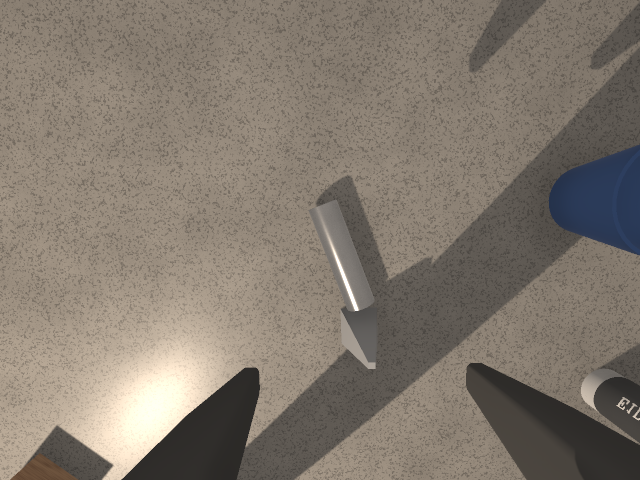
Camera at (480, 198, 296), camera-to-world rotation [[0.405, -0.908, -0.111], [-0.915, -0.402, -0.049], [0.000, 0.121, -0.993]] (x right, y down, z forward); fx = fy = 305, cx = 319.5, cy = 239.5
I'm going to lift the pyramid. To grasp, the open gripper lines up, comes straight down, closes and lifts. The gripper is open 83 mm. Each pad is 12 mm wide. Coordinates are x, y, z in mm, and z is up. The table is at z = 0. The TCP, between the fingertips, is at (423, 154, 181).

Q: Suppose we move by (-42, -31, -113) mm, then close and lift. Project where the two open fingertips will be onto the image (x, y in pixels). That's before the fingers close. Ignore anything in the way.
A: (303, 358) and (408, 356)

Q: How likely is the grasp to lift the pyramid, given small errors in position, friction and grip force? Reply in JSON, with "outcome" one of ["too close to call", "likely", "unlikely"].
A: {"outcome": "likely"}
